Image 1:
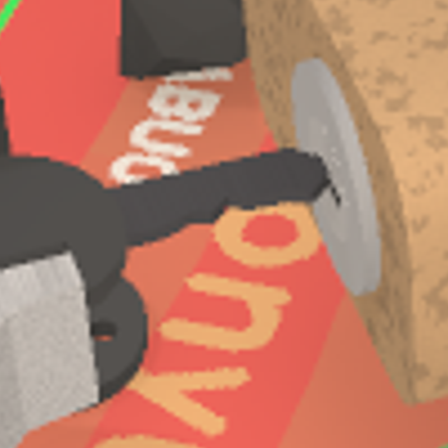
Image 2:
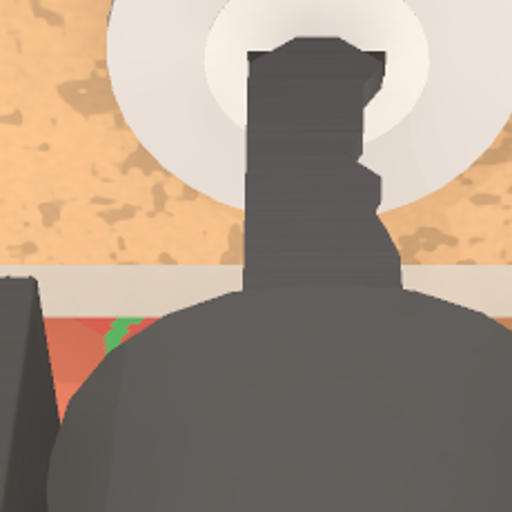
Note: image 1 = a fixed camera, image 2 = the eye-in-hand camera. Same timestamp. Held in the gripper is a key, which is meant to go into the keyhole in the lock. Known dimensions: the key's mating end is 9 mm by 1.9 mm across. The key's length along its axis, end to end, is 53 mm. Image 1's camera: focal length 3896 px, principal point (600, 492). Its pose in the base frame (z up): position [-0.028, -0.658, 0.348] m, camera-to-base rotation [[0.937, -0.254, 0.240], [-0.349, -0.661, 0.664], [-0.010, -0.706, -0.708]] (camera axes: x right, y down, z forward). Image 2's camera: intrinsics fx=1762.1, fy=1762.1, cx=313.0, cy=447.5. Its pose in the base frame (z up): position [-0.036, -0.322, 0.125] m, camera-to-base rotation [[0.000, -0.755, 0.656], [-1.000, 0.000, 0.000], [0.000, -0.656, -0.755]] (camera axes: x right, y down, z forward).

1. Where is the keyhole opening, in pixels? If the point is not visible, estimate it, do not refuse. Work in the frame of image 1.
(328, 179)
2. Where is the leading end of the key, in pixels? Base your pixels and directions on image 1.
(325, 171)
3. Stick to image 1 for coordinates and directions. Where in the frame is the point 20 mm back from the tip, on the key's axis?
(159, 208)
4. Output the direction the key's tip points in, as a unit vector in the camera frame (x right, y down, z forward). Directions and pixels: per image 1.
[0.93, -0.24, 0.27]
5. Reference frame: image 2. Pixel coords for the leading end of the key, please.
(317, 48)
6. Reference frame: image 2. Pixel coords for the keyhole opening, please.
(316, 63)
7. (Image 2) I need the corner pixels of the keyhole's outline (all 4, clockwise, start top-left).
(247, 50), (386, 50), (385, 76), (248, 76)
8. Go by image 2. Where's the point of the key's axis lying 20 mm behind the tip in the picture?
(321, 248)
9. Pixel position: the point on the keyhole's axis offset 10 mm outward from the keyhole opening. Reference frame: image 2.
(316, 161)
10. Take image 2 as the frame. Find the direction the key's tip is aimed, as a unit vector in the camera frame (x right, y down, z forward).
[-0.01, -0.73, 0.68]
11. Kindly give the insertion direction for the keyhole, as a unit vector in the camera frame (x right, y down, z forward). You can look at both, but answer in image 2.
[0.00, -0.75, 0.66]
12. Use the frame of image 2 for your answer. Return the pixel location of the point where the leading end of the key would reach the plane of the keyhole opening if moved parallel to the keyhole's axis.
(317, 47)
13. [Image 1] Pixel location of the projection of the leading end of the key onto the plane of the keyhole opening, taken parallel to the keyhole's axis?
(327, 170)
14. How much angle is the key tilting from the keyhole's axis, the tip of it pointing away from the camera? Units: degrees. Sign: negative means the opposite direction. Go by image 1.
+2
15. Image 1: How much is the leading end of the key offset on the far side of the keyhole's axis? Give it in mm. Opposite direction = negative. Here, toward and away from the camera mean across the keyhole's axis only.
-0.9
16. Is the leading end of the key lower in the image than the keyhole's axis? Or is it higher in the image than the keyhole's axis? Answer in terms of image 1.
Higher
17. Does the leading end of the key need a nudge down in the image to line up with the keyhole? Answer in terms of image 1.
Yes
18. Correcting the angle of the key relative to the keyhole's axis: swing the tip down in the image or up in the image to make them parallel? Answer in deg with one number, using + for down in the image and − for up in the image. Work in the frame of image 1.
-1
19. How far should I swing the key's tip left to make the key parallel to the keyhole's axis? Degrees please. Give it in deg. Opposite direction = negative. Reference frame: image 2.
-1
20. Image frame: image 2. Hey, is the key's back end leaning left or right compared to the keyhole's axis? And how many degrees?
1 degree right
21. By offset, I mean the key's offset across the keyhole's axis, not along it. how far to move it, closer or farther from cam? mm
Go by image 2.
farther, 1.3 mm
